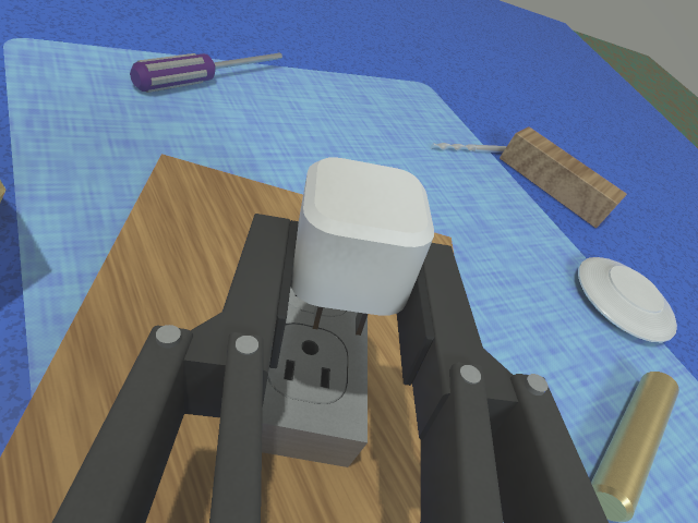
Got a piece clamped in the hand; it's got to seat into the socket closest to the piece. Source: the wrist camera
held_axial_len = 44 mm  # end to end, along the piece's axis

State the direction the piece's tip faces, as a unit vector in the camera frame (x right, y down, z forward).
[-0.21, 0.74, 0.65]
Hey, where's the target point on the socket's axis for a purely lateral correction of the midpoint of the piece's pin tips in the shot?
x=338, y=303
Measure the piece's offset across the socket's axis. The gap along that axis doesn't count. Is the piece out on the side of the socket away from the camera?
No
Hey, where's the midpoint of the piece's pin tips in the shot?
x=337, y=312
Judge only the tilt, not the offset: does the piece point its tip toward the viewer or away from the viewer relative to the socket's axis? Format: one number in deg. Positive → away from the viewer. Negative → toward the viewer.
-1
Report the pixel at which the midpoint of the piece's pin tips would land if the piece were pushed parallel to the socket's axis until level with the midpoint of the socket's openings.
x=307, y=369
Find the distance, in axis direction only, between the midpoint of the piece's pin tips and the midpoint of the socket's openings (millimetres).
33
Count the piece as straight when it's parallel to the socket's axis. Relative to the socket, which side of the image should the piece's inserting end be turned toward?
Left
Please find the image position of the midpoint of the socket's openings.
x=308, y=361
